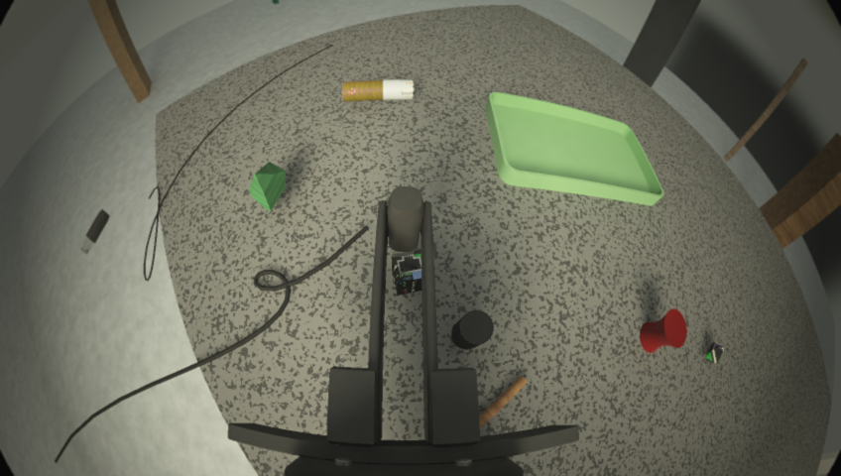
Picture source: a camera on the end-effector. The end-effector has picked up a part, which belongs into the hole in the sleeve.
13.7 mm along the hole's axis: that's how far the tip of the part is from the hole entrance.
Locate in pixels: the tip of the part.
[402, 251]

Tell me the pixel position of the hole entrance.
[410, 265]

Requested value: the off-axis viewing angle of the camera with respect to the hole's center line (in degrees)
23°

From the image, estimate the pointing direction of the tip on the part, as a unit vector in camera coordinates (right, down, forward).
[-0.08, 0.44, 0.89]

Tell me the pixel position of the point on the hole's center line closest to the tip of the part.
[411, 255]

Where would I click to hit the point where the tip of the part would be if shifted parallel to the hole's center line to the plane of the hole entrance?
[401, 261]

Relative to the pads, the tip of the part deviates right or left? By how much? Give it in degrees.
Left, 2°

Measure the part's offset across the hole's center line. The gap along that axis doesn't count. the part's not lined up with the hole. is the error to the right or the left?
to the left

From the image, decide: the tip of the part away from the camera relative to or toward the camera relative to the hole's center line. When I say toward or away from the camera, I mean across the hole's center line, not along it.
Away

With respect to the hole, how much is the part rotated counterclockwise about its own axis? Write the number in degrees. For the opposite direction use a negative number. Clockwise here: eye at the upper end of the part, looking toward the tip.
-13

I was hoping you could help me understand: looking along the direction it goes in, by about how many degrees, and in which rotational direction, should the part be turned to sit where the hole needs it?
13° counterclockwise

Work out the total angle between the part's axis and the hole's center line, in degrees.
2°
